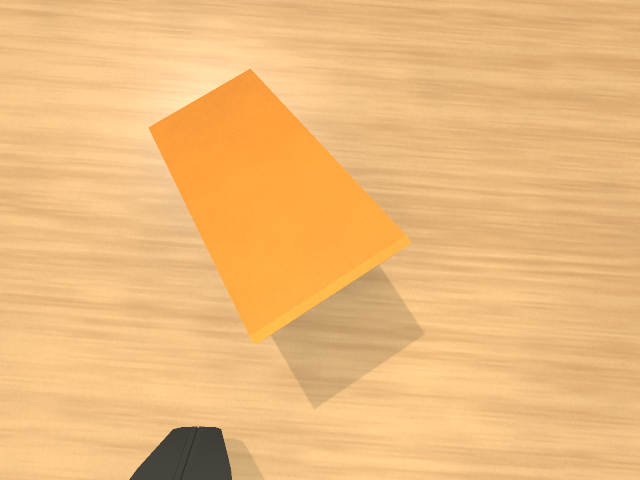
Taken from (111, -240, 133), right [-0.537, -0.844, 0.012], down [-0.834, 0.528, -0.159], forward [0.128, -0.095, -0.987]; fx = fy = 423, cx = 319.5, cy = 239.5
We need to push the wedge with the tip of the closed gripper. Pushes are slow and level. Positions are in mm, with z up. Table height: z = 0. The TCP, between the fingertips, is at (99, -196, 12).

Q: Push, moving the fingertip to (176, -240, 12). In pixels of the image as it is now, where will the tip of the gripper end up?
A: (200, 122)

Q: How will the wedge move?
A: It slides, and turns clockwise by about 20° (seen from above).
